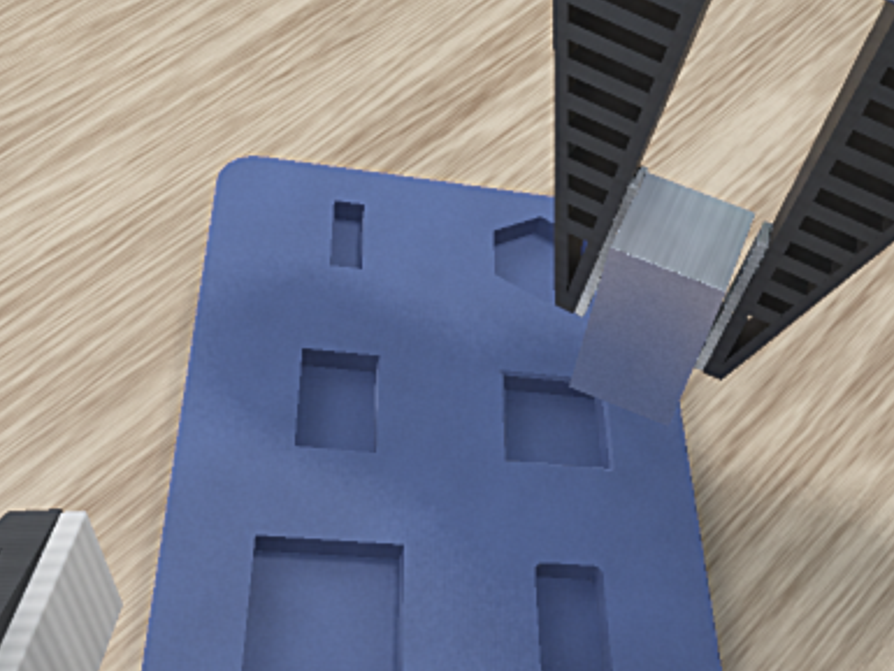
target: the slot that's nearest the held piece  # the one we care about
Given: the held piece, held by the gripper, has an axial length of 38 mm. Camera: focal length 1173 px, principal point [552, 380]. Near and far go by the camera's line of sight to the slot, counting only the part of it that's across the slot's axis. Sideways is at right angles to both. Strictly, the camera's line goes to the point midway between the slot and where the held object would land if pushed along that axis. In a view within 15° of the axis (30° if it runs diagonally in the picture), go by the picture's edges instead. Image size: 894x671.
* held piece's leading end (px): [634, 368]
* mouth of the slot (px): [556, 419]
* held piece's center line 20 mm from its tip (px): [659, 300]
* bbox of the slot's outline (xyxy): [504, 373, 611, 466]
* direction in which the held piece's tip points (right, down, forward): [-0.16, 0.59, 0.79]
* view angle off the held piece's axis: 40 degrees
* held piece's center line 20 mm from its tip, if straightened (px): [668, 300]
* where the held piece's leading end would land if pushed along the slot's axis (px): [592, 452]
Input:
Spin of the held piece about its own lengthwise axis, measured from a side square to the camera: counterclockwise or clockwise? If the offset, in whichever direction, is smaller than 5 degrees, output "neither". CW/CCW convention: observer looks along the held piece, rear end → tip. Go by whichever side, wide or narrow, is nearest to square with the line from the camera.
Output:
neither
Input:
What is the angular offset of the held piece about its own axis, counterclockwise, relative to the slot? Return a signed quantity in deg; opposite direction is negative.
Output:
-24
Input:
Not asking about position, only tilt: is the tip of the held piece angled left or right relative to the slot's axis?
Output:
right
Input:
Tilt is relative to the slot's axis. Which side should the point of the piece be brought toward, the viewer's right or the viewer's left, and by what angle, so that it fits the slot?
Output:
The viewer's left, 4°
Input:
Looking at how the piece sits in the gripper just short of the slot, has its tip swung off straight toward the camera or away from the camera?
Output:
Its tip has swung 2° away from the camera.
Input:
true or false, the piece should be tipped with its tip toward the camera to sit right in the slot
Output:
true
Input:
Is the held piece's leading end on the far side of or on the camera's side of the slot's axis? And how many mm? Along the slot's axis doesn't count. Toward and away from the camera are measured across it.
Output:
4.1 mm to the camera's side
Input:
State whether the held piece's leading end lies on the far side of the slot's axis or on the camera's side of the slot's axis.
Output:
camera's side
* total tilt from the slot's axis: 5 degrees
